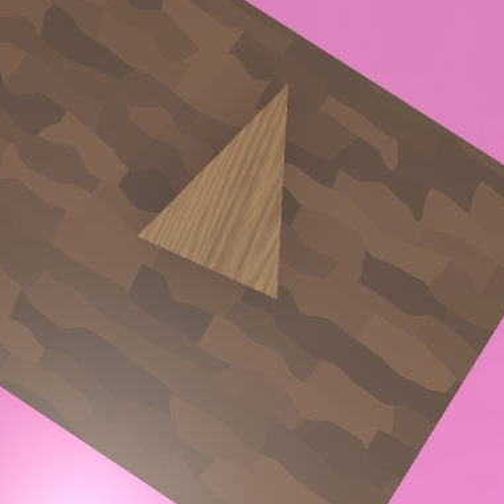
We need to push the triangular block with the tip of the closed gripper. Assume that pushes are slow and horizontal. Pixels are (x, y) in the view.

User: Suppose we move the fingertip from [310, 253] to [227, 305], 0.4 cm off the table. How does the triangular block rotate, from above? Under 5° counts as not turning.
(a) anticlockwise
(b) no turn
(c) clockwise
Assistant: c
